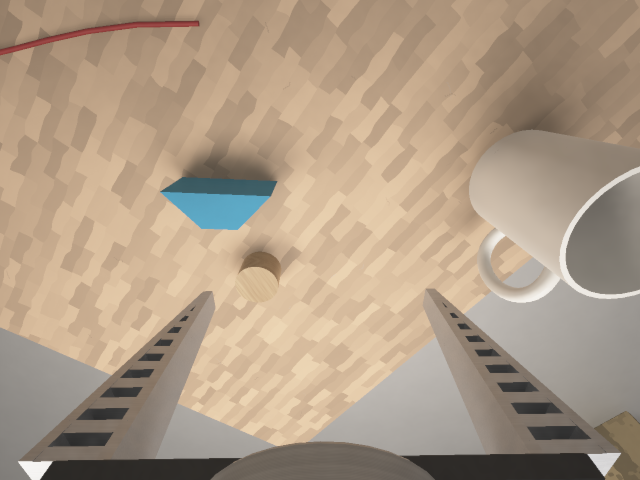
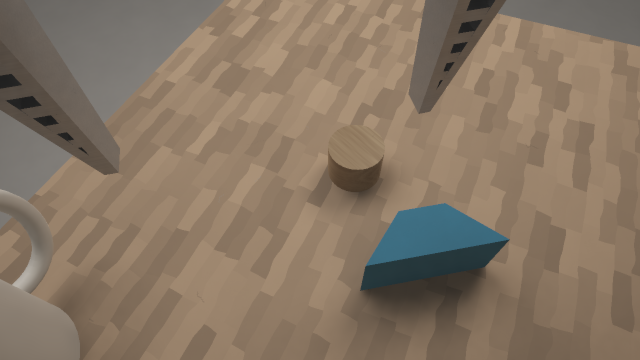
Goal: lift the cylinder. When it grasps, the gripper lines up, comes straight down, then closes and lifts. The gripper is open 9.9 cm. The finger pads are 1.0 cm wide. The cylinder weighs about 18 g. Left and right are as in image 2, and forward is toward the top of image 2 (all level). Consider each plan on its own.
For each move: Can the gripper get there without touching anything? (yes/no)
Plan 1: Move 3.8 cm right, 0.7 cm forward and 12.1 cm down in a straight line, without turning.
no
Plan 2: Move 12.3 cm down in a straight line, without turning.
no
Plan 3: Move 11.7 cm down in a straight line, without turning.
no
